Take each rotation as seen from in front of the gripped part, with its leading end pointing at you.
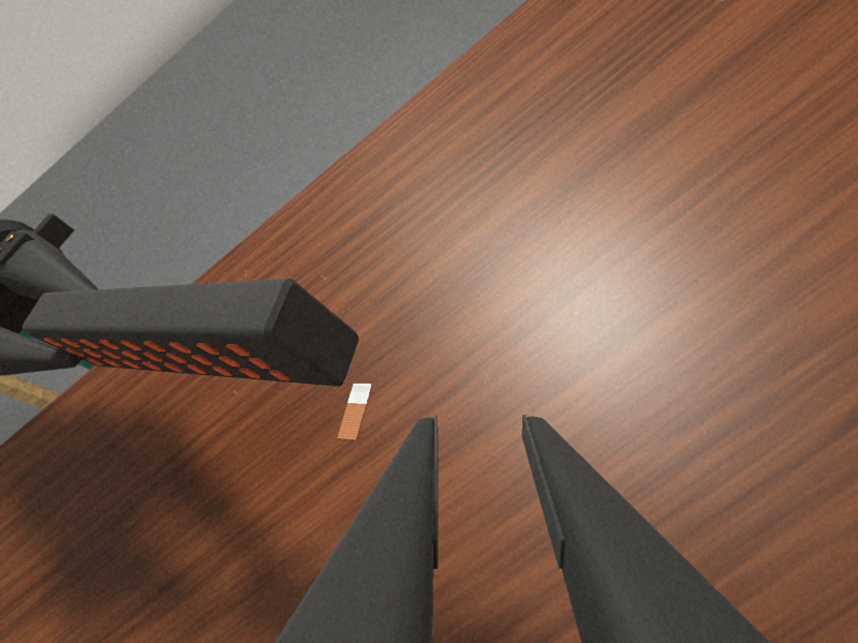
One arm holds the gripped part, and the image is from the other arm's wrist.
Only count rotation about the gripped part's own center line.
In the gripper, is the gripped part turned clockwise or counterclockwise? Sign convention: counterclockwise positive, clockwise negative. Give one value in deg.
4.5
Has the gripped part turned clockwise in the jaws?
No
